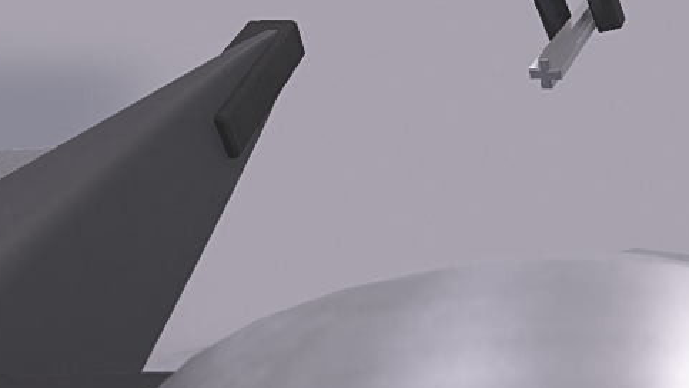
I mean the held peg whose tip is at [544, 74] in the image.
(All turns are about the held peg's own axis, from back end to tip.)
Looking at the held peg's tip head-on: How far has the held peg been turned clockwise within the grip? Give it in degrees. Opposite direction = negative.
14.4
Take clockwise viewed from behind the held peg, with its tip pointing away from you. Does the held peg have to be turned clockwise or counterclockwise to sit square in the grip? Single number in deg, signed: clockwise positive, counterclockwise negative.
14.4
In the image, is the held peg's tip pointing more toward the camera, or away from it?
Toward
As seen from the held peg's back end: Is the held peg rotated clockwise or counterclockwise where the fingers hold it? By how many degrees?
Counterclockwise, 14.4°
